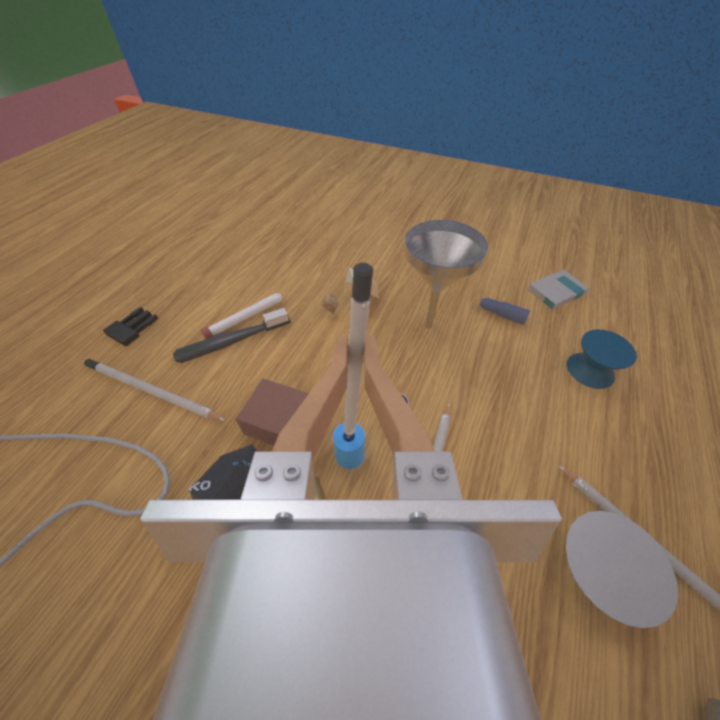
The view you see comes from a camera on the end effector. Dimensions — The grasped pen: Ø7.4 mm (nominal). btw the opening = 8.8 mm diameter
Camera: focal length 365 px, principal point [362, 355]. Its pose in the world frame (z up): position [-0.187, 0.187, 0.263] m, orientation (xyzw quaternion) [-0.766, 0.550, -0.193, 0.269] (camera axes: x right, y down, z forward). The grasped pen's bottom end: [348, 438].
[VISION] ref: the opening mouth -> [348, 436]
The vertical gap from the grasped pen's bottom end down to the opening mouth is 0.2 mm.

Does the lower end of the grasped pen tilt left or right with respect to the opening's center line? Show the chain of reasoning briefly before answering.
Lower end at [348, 438]
50 mm back along its center line: [351, 402]
If it were straight, that would be at [346, 399]
The difference has a component of 5.4 px right
At about 1.73 px/mm, that's 5.4 / 1.73 = 3.1 mm
Its rear end leans asin(3.1 / 50) = 4° that way, so its lower end points left
Answer: left

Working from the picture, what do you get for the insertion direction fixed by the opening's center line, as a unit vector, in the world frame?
[0.00, 0.00, -1.00]

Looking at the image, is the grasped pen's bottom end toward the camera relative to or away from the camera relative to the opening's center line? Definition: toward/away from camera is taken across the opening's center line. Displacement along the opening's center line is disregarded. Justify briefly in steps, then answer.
Lower end at [348, 438], opening at [348, 436]
Gap along the axis ≈ 0.2 mm
Pushed straight in, it lands at [348, 438]
Its miss has a component of 2.1 px toward the camera
Scale that way ≈ 1.33 px/mm
Offset = 2.1 / 1.33 = 1.6 mm
Answer: toward

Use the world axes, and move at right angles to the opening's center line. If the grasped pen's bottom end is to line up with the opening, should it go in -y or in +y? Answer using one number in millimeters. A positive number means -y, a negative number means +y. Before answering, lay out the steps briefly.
Move right ≈ 0.1 mm, along [0.40, -0.92, 0.00]
Move away from the camera ≈ 1.6 mm, along [0.92, 0.40, 0.00]
y: 0.1 × -0.92 + 1.6 × 0.4 = 0.5 mm
Answer: -0.5

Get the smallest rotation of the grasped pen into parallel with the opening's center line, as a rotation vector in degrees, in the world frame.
[-4, 1, 0]

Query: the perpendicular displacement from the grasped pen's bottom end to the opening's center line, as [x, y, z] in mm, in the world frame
[1.5, 0.5, 0.0]

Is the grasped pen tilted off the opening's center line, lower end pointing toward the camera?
no

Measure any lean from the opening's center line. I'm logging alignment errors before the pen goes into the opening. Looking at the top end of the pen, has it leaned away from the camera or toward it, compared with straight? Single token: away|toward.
toward
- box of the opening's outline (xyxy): [342, 430, 355, 442]
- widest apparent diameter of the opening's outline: 13 px
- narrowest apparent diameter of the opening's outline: 12 px
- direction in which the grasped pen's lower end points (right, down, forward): [-0.07, 0.59, 0.80]
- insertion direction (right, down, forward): [0.00, 0.63, 0.78]
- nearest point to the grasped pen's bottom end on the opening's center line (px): [348, 436]
